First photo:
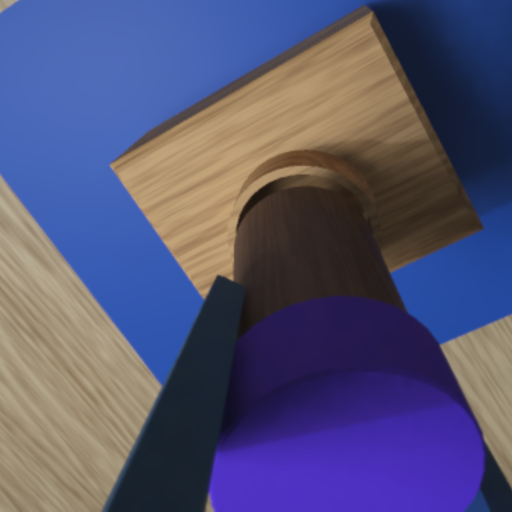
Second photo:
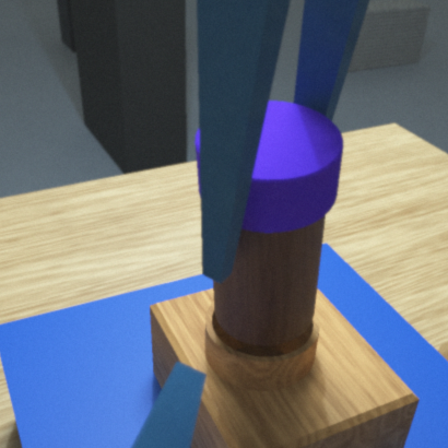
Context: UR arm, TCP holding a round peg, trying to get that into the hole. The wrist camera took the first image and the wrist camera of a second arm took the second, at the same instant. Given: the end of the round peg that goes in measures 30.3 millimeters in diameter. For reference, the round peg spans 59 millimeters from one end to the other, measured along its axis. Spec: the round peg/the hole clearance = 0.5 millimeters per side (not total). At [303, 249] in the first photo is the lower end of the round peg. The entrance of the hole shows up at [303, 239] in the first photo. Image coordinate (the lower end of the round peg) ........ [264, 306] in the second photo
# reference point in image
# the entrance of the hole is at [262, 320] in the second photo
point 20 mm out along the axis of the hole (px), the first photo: [299, 283]
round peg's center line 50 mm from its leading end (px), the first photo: [338, 425]
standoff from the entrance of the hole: 5.9 mm
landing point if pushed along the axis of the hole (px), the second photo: [263, 320]
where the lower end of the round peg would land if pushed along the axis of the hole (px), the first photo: [304, 238]
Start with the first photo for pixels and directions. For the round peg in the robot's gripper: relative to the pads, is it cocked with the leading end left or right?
left
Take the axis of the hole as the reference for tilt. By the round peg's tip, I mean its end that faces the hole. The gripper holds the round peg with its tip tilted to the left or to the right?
The tip is tilted to the left.
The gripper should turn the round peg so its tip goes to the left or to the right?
So the tip goes to the right.
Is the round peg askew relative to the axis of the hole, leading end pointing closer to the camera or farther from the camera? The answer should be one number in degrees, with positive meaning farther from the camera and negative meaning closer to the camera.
-2
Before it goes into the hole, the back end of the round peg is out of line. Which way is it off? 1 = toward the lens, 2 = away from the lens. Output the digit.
2
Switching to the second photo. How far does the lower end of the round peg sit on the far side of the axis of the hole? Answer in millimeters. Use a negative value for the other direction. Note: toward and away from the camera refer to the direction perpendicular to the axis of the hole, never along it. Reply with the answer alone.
-0.1
